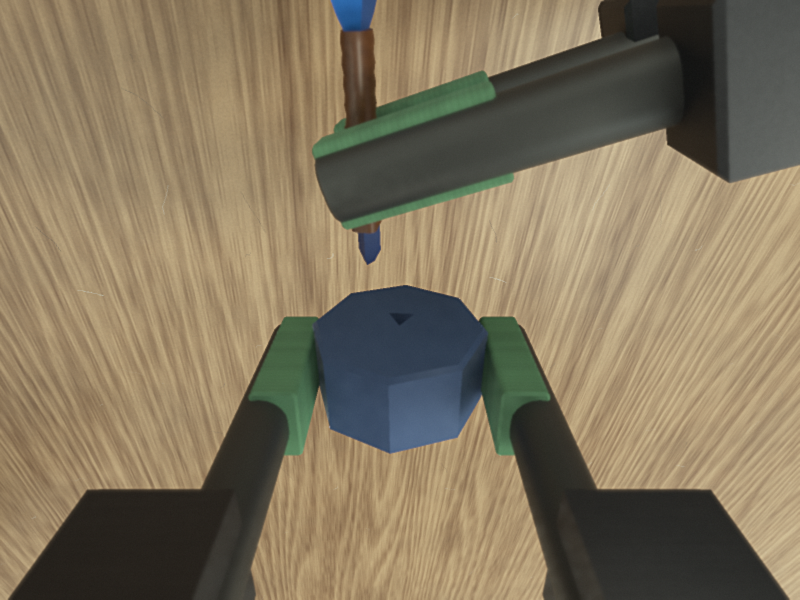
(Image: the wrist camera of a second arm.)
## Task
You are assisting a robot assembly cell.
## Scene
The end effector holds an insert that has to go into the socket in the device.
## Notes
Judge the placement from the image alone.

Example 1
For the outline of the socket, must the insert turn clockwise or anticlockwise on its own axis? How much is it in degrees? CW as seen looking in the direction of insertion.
anticlockwise, 4 degrees
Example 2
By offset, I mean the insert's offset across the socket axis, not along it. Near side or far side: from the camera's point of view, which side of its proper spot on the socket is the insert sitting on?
Far side
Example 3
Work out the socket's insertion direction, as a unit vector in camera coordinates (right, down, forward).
[0.01, 0.86, 0.50]
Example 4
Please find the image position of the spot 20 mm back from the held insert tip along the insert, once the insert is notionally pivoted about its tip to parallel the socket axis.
(364, 171)
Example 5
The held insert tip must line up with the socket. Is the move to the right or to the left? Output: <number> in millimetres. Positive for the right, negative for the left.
6.9
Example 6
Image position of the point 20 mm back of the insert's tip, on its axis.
(364, 173)
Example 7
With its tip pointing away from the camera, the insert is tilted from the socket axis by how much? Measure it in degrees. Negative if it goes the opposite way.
3
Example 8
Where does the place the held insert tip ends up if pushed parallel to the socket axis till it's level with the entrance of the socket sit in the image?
(371, 315)
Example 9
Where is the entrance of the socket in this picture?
(400, 317)
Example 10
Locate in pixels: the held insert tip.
(368, 262)
